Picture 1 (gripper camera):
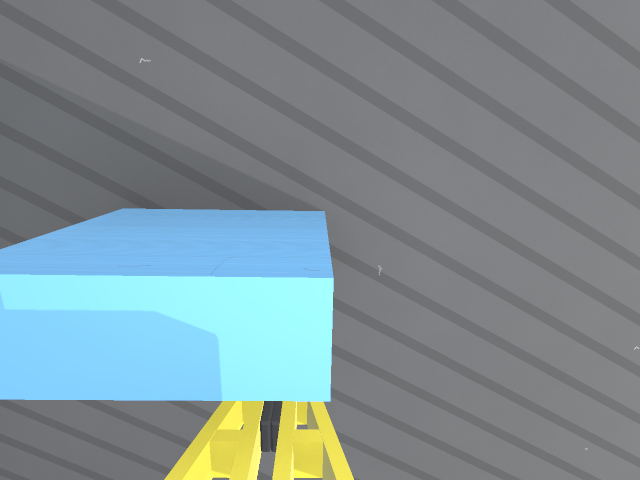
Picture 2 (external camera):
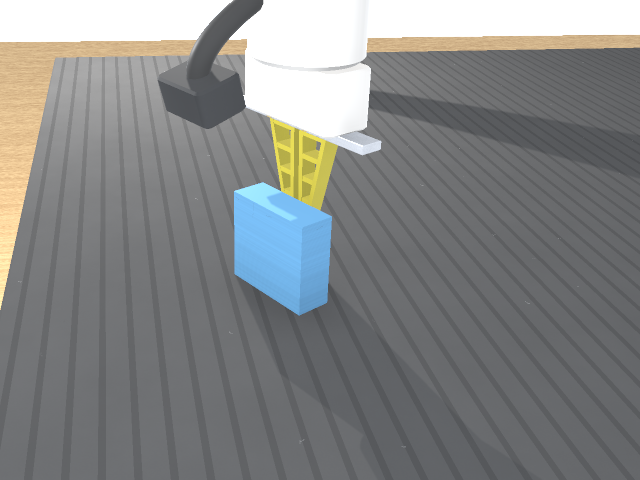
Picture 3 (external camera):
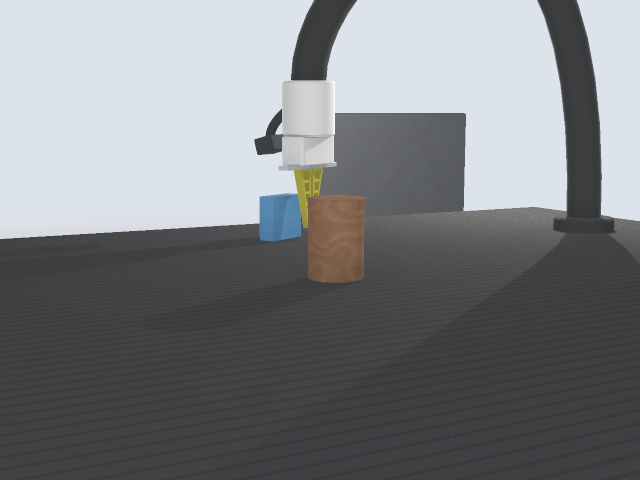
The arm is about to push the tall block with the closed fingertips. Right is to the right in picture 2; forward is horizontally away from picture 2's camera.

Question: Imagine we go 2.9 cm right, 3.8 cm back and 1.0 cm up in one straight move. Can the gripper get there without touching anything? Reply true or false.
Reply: true
